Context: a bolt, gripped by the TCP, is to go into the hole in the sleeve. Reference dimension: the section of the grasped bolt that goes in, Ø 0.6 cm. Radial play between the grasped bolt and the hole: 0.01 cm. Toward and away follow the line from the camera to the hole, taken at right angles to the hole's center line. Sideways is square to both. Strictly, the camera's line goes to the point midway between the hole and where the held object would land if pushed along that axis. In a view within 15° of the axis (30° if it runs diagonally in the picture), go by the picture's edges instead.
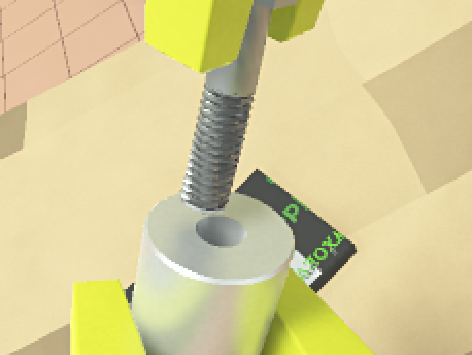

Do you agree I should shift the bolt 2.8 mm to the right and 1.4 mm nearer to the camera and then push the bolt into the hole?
No. Tilt the bolt's tail end 4 degrees to the left and 5 degrees nearer to the camera, pivoting on its tip. Then make that move, and guide it straight in.

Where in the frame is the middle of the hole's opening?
(220, 230)

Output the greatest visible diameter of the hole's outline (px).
51 px

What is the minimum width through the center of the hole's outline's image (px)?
31 px

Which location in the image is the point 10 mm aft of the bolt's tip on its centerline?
(221, 124)

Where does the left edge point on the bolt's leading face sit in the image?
(179, 195)

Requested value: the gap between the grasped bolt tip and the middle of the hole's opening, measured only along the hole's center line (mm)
2.6 mm

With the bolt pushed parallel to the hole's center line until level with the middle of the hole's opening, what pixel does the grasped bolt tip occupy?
(199, 219)

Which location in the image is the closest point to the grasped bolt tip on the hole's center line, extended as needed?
(224, 212)

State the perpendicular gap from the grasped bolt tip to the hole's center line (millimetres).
3.2 mm
